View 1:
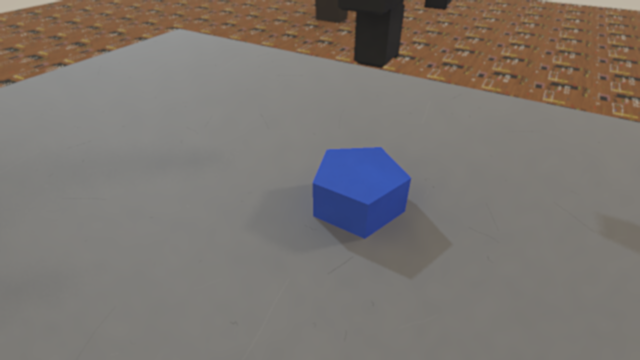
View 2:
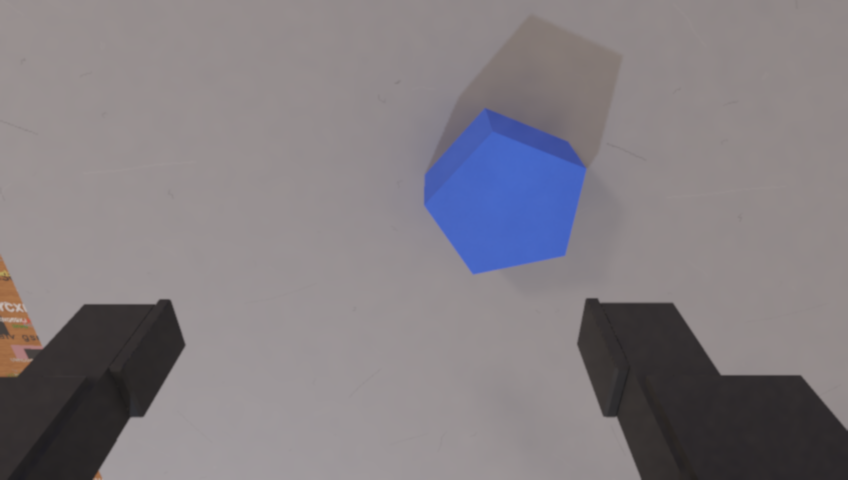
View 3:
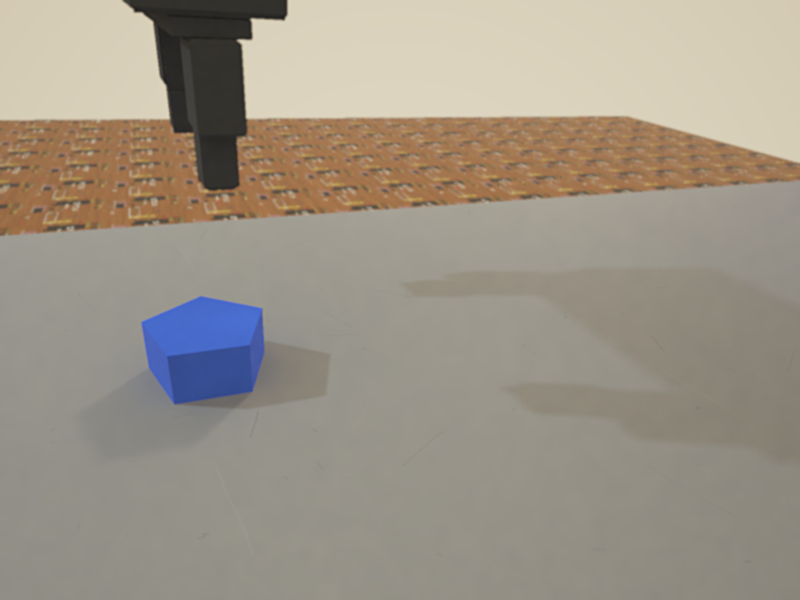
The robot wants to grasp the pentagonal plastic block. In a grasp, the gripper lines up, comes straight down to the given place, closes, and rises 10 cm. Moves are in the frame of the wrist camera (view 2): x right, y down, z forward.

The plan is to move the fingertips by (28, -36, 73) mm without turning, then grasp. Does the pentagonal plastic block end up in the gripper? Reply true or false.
true

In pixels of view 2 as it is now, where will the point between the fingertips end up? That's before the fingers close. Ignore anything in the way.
(479, 182)

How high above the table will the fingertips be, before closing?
5 mm

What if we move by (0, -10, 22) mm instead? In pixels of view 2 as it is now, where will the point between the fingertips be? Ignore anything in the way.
(387, 265)

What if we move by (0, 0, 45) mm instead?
(393, 296)
